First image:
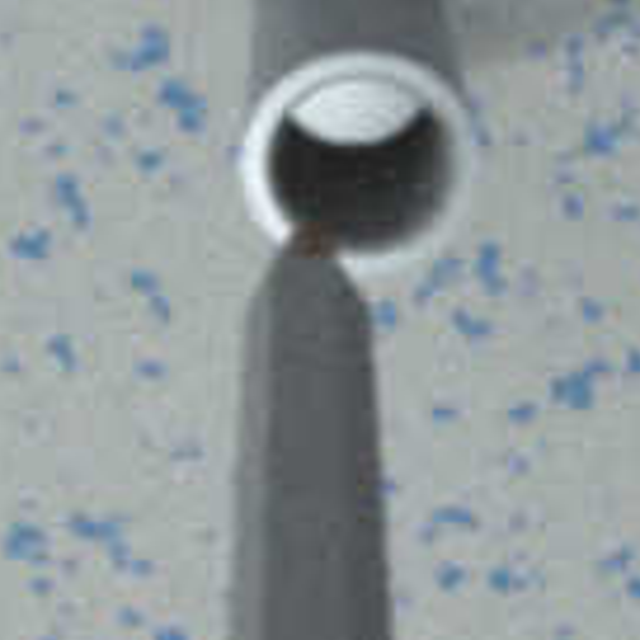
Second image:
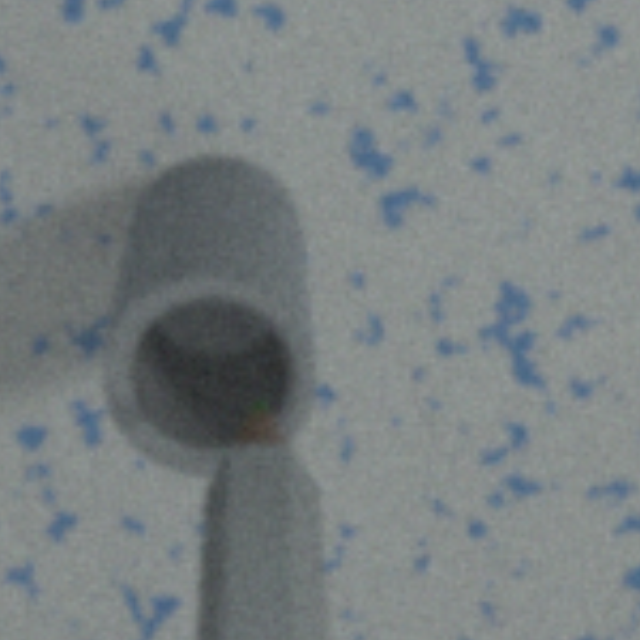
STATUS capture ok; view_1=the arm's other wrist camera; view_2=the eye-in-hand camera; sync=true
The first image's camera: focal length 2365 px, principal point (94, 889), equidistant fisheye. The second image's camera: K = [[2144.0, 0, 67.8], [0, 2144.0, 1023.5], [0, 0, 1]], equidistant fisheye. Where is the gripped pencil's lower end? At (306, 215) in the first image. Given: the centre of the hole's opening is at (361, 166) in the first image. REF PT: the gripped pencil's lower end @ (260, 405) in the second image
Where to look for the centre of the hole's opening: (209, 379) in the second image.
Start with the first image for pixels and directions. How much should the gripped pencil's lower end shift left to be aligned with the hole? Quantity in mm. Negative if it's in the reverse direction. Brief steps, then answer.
Leading end at (306, 215), hole at (361, 166)
Gap along the axis ≈ 11.4 mm
Pushed straight in, it lands at (305, 175)
Its miss has a component of 56.5 px left
Scale that way ≈ 10.41 px/mm
Offset = 56.5 / 10.41 = 5.4 mm
Final answer: -5.4

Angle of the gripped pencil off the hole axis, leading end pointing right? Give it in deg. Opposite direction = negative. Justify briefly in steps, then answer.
Leading end at (306, 215)
50 mm back along its center line: (308, 446)
If it were straight, that would be at (308, 446)
The difference has a component of 0.0 px left
At about 13.68 px/mm, that's 0.0 / 13.68 = 0.0 mm
Its rear end leans asin(0.0 / 50) = 0° that way
Final answer: 0

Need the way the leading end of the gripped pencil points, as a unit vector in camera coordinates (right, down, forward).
[0.08, -0.59, 0.80]

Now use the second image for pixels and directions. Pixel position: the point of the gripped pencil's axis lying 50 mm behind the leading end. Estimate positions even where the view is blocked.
(262, 613)

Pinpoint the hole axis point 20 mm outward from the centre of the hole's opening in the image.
(205, 444)

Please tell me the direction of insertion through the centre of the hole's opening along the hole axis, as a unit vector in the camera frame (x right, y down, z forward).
[0.08, -0.59, 0.80]

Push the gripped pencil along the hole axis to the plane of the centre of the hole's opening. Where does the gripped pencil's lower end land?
(259, 370)

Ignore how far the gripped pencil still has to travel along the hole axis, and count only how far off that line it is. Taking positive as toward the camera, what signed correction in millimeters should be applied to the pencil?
-1.2 mm
